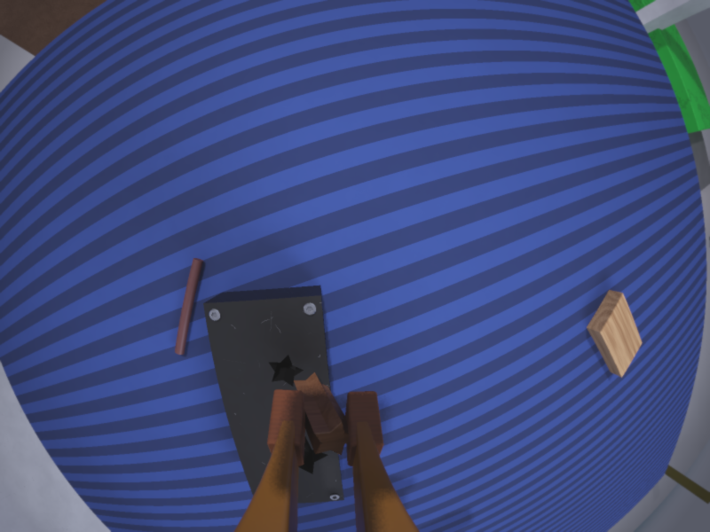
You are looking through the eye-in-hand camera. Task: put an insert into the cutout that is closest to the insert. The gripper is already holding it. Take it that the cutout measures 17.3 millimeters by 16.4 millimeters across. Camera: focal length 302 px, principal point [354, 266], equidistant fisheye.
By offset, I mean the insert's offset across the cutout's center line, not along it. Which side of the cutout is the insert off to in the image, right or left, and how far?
Right, 12.0 mm
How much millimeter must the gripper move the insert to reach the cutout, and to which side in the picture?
12.0 mm to the left
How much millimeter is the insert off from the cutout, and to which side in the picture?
12.0 mm to the right
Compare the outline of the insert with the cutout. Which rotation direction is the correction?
Counterclockwise
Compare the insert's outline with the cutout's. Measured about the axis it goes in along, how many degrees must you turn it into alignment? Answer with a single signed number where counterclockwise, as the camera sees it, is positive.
+5 degrees
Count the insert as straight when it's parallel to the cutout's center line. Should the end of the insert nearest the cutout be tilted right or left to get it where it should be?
right
